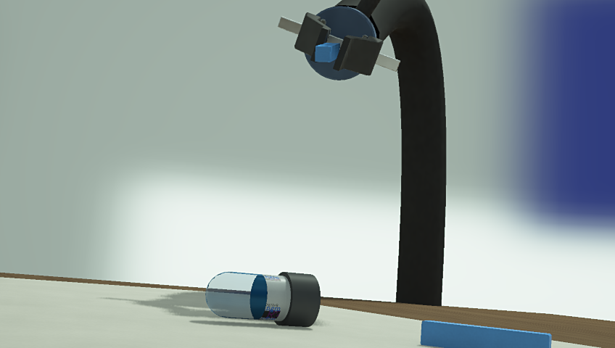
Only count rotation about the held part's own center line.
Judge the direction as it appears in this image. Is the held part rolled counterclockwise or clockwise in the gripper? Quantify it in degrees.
19° counterclockwise

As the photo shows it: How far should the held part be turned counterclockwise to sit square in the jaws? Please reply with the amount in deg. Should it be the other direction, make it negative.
-19
